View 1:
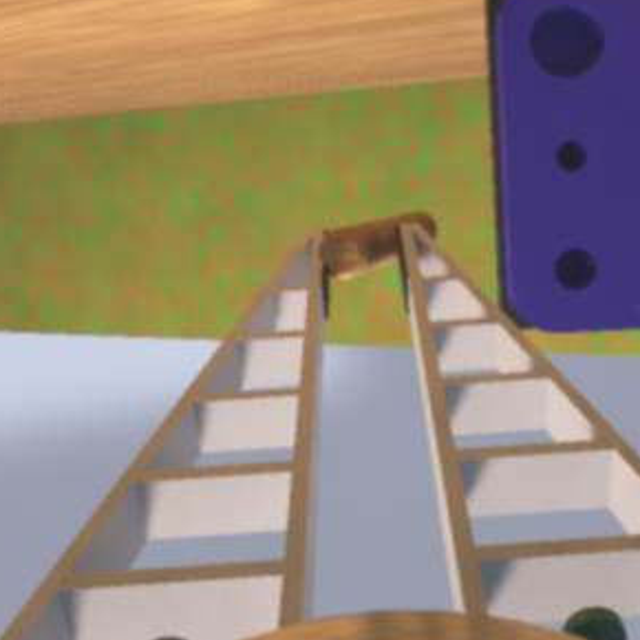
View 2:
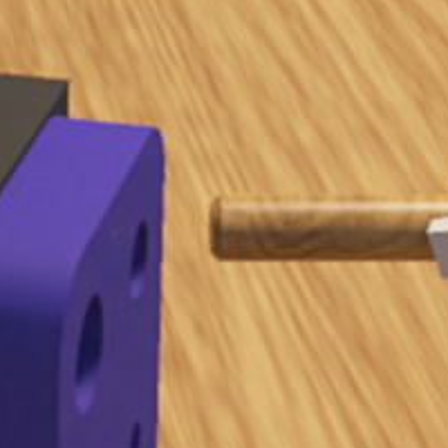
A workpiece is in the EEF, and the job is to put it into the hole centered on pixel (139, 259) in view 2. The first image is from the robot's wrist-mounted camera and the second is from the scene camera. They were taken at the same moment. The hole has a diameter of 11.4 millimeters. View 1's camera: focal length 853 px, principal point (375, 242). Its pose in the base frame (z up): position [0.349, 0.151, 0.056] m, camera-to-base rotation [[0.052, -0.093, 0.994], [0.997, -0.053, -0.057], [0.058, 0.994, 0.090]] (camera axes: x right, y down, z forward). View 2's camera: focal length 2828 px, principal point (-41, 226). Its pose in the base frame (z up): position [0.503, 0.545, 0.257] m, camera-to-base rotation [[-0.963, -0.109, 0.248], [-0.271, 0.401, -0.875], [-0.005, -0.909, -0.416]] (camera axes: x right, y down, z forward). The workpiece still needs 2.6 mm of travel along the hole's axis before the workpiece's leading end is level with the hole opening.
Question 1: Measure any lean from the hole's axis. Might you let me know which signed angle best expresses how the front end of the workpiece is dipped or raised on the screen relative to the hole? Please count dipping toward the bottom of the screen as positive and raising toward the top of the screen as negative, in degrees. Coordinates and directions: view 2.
+6°
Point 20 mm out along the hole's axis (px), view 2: (279, 275)
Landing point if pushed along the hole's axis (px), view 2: (194, 226)
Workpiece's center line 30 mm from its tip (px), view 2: (403, 228)

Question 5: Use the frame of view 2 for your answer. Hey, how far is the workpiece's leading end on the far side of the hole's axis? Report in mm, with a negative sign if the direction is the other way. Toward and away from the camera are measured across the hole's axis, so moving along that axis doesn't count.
43

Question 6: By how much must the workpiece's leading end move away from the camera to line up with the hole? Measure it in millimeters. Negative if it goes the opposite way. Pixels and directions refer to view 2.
-43
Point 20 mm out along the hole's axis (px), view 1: (590, 279)
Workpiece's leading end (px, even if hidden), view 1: (419, 230)
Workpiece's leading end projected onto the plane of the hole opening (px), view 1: (419, 229)
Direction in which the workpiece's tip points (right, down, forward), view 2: [-1.00, 0.00, 0.00]

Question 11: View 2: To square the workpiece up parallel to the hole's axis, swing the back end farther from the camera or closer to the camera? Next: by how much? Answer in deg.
Closer, 15°

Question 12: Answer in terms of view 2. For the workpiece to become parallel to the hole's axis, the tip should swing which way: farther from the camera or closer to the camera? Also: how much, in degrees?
Farther, 15°
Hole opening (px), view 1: (575, 269)
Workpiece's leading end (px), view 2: (210, 227)

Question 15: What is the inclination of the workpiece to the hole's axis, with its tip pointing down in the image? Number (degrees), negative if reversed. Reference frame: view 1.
-1
